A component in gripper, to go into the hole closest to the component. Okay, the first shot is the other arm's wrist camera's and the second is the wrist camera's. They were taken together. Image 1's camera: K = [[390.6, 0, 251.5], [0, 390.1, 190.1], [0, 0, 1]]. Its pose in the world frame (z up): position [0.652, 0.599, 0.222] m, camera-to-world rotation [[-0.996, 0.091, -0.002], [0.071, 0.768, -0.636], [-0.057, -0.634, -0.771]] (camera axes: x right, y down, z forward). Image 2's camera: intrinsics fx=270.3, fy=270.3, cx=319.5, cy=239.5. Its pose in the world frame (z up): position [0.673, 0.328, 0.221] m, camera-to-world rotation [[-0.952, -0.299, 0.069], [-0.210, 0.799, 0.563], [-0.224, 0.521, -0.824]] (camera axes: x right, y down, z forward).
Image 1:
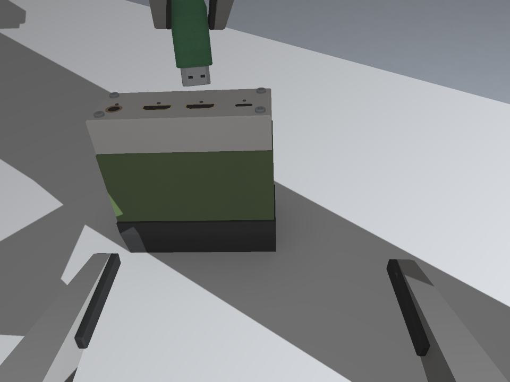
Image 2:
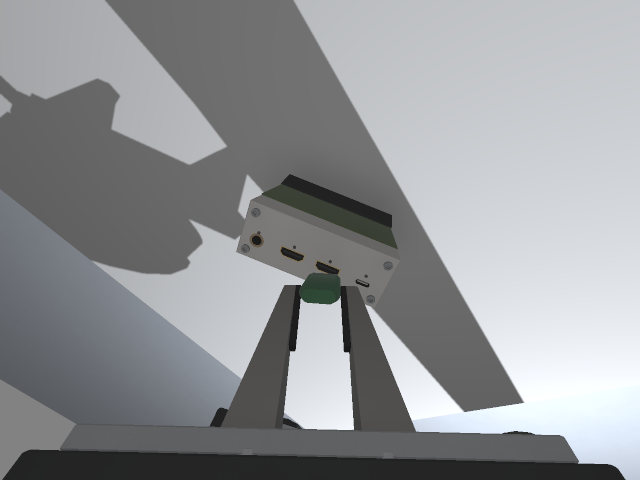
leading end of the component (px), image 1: [197, 85]
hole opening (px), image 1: [199, 106]
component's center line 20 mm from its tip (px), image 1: [191, 43]
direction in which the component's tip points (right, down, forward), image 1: [0.07, 0.93, 0.35]
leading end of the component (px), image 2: [324, 277]
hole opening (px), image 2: [327, 268]
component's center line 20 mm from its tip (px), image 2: [322, 285]
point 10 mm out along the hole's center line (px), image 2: [324, 276]
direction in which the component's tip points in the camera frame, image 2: [0.08, -0.06, 1.00]
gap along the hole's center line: 11 mm
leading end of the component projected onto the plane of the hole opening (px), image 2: [327, 268]
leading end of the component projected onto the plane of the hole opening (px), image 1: [199, 106]
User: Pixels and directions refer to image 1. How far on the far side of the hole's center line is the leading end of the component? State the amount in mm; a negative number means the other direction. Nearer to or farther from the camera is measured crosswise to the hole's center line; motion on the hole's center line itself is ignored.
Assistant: 0
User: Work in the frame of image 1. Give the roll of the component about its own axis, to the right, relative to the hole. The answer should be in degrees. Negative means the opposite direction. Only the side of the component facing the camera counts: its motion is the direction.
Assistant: 19
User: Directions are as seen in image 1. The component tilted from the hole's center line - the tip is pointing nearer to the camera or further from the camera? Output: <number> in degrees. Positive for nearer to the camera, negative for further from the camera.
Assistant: 16
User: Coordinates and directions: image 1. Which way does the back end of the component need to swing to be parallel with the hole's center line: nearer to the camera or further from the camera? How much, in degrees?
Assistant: 16° nearer
